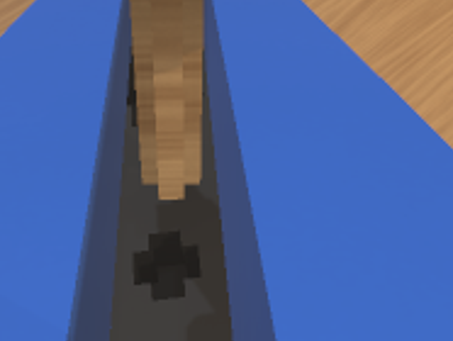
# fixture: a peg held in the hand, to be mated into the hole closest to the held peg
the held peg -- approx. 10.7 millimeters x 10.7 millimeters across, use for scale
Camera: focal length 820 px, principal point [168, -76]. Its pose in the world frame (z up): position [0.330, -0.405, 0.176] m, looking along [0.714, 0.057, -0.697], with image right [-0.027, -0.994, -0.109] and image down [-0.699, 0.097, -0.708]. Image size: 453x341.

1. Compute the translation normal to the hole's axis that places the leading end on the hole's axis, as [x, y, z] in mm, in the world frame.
[-13.6, 2.1, 0.0]
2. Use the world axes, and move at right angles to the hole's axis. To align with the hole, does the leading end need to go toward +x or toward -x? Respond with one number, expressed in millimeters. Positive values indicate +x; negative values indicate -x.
-13.6
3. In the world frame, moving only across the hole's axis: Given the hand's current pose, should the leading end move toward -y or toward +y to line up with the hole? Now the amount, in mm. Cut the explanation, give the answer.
+y, 2.1 mm
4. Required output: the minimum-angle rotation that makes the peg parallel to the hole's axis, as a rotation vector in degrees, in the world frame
[-5, -3, 0]
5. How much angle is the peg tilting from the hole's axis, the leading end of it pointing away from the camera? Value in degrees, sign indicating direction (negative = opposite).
-1.6
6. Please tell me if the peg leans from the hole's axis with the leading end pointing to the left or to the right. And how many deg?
Left, 5.8 degrees
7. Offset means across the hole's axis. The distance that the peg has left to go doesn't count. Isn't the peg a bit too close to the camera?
No
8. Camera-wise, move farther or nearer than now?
Nearer
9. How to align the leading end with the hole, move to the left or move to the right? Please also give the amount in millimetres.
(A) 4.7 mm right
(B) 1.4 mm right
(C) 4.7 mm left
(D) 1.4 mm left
C
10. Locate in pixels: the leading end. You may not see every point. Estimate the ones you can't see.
[171, 174]
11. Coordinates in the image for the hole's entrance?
[166, 264]
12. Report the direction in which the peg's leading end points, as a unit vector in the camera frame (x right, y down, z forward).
[0.02, 0.75, 0.67]
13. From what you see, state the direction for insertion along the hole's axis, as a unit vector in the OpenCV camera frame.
[0.11, 0.71, 0.70]
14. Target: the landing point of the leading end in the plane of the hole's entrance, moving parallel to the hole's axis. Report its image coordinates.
[175, 194]
